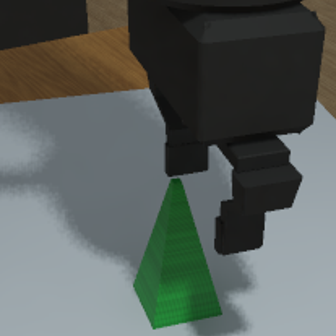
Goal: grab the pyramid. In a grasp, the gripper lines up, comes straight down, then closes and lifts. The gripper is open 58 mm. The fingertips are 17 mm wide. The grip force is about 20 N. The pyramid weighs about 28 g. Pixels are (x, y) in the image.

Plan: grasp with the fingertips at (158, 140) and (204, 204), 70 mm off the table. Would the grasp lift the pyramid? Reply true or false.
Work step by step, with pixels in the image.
Way in: clear.
Between the pads: nothing. They close 4 mm short of it.
Answer: false
